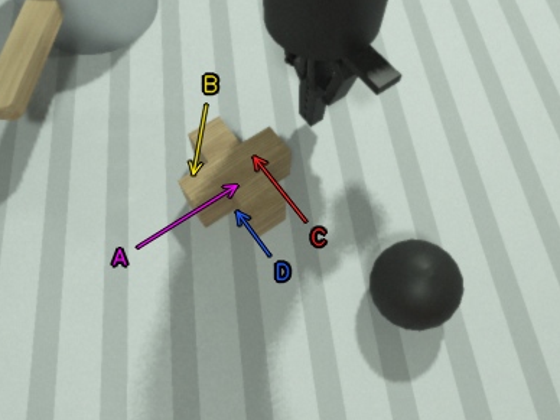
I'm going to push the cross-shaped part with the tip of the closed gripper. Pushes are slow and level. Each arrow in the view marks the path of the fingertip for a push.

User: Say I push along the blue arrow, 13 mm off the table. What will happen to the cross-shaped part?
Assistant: It slides, and turns clockwise by about 10° (seen from above).
